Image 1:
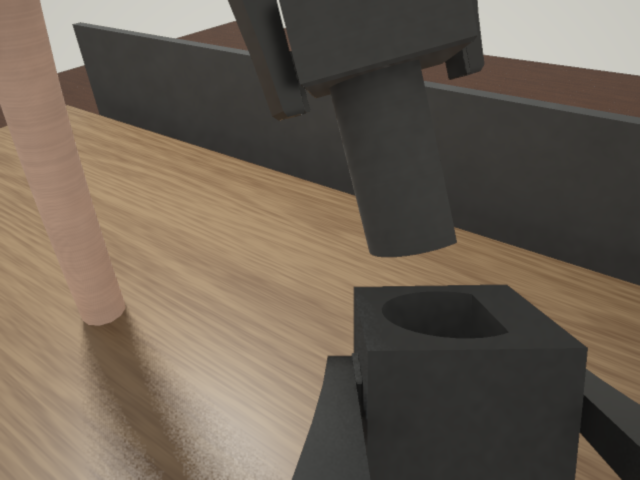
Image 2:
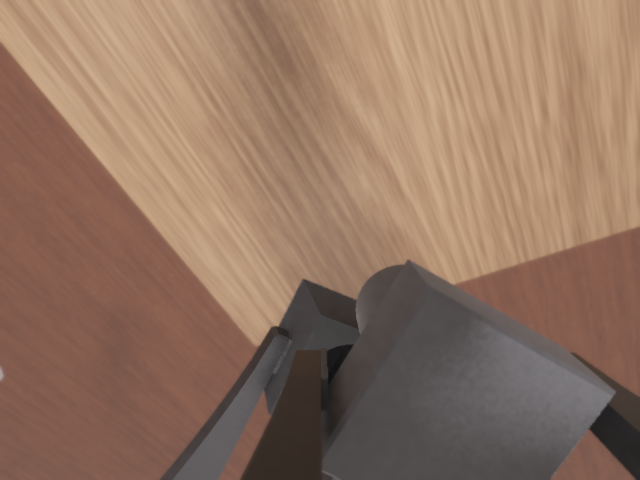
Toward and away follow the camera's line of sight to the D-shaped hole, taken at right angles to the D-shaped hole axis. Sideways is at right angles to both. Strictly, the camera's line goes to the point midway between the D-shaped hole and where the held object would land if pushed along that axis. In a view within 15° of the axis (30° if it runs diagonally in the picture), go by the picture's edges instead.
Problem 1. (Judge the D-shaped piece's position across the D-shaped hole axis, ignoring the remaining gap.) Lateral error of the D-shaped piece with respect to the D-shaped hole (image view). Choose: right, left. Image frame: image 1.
Left

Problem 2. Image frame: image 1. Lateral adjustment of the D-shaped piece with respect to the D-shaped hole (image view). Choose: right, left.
Right

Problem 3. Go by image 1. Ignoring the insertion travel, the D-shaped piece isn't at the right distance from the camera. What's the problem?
It's too far from the camera.

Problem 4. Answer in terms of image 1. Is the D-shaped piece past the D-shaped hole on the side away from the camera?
Yes

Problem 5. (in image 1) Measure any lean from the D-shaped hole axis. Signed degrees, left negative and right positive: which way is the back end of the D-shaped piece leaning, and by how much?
-13°

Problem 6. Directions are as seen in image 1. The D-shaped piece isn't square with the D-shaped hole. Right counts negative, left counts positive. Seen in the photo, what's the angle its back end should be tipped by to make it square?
-13°
